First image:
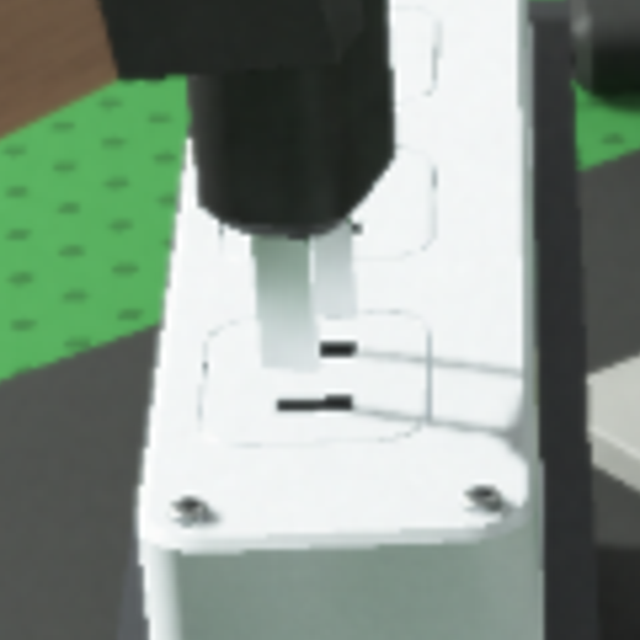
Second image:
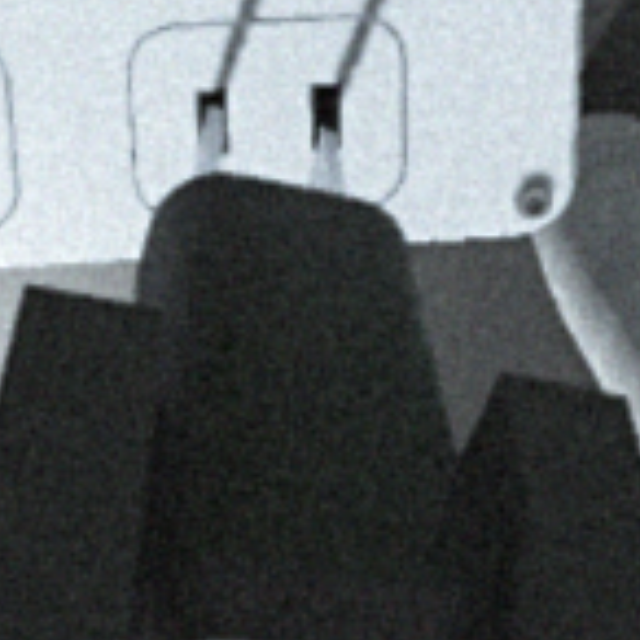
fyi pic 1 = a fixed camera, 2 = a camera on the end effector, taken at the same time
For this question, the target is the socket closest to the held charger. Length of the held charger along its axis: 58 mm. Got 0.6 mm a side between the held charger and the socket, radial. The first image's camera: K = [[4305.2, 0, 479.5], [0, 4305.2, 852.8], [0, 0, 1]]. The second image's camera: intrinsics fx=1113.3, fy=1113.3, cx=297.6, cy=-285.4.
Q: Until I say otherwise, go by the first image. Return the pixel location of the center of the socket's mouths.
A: (316, 376)
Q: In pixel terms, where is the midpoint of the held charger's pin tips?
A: (310, 343)
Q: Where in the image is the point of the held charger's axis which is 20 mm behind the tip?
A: (297, 171)
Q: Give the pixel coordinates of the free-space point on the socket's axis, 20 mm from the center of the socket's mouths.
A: (304, 206)
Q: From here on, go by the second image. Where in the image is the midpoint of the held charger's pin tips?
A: (265, 143)
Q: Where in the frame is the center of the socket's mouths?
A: (269, 119)
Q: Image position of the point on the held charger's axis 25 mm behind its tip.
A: (275, 313)
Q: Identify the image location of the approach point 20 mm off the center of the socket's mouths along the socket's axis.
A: (277, 240)
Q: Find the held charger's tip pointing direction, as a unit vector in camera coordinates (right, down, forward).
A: [-0.06, -0.21, 0.97]
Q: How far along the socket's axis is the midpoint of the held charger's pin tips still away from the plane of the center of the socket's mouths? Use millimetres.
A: 4 mm
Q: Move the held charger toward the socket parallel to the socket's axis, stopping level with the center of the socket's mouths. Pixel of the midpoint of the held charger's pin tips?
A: (264, 123)
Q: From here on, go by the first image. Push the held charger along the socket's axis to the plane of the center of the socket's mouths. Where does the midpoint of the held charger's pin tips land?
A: (312, 374)
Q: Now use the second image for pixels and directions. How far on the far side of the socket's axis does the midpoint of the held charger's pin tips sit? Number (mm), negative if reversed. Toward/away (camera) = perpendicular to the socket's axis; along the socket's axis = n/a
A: 0
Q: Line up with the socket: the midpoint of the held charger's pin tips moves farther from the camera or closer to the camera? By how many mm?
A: 0 mm
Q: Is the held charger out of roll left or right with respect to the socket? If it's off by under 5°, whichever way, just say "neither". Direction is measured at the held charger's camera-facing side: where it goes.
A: Right
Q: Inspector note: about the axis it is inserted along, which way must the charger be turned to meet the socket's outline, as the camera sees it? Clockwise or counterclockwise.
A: counterclockwise
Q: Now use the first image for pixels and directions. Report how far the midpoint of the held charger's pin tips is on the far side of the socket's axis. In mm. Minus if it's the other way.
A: 1
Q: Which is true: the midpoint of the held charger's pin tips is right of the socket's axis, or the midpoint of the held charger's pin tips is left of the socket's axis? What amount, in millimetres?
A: 0 mm
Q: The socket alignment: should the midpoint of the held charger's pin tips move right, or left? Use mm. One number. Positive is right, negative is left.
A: 0
